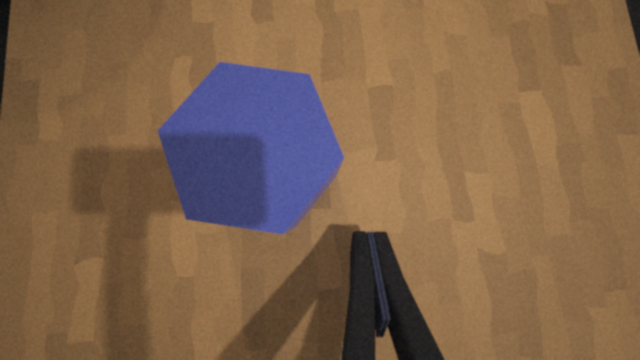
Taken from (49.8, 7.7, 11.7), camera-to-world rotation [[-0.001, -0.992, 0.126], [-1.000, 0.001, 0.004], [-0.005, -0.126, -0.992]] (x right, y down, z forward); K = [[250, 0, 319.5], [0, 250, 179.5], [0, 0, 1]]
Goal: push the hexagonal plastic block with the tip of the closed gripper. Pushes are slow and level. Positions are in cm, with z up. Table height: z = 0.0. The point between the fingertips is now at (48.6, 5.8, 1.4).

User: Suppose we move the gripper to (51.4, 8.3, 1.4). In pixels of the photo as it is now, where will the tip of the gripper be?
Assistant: (306, 173)

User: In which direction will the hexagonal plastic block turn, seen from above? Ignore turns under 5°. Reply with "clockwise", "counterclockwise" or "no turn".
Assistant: counterclockwise

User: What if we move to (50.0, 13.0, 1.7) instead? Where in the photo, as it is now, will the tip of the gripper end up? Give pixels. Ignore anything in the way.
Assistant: (188, 208)

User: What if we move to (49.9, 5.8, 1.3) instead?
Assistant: (367, 211)

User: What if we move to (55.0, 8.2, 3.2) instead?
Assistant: (307, 68)
